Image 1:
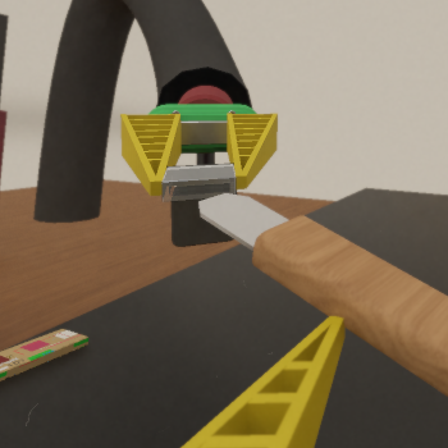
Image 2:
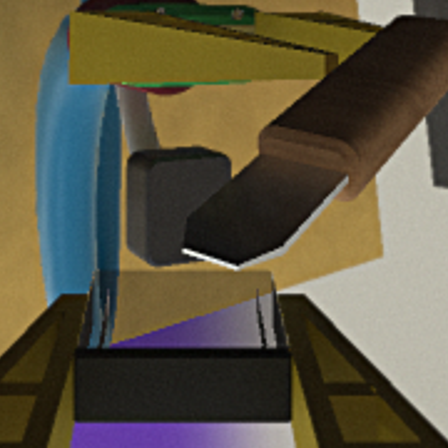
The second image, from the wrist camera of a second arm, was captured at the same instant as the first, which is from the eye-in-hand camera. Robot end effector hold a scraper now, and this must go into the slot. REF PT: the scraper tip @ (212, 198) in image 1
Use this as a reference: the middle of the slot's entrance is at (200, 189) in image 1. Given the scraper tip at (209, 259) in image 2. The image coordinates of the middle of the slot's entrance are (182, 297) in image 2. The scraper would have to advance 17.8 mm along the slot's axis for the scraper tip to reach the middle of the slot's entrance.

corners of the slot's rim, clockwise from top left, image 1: (168, 187), (229, 182), (229, 191), (168, 196)
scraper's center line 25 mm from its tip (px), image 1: (255, 224)
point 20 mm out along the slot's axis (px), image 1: (198, 205)
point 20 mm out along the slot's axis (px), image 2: (182, 245)
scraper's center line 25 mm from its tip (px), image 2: (277, 192)
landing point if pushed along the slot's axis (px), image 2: (212, 307)
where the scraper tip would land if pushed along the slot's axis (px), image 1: (212, 184)
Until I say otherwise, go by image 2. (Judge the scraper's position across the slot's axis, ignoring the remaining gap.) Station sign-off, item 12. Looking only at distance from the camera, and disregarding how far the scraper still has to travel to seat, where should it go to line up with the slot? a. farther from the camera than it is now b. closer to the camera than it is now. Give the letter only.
b
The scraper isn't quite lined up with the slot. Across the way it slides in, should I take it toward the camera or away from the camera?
toward
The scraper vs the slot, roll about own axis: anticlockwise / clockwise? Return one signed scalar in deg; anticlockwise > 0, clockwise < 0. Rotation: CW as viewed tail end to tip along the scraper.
-2
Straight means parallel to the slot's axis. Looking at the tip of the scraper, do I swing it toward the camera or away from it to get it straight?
Toward
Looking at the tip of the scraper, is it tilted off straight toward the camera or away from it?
Away
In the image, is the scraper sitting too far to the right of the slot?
Yes
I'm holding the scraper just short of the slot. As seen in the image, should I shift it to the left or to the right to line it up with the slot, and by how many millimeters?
To the left, 4.6 mm
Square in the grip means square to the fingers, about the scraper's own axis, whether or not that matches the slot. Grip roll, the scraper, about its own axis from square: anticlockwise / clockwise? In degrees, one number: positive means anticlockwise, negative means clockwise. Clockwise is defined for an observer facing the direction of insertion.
-23
